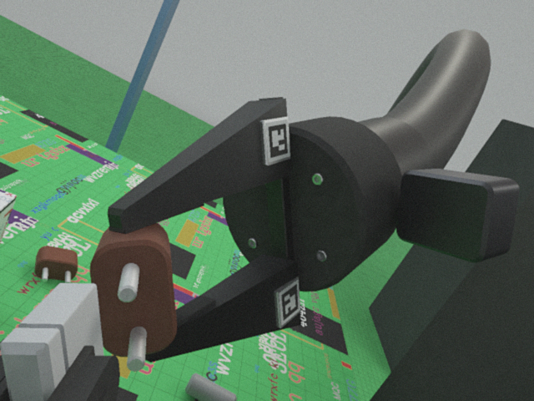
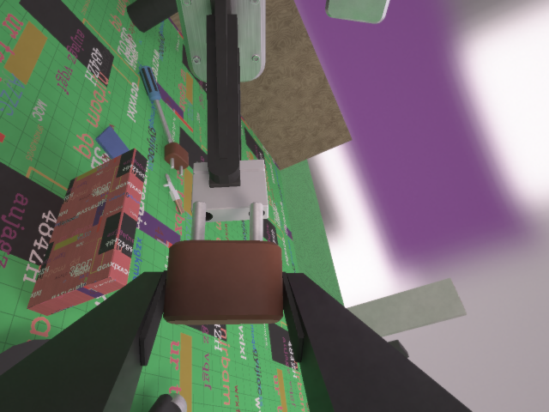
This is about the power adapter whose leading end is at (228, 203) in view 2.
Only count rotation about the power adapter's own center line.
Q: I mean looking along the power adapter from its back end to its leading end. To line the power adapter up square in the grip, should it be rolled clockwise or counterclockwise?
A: Clockwise
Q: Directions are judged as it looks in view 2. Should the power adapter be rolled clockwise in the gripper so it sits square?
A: Yes
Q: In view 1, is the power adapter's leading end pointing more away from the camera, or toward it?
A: Toward
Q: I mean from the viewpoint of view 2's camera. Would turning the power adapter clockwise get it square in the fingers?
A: Yes
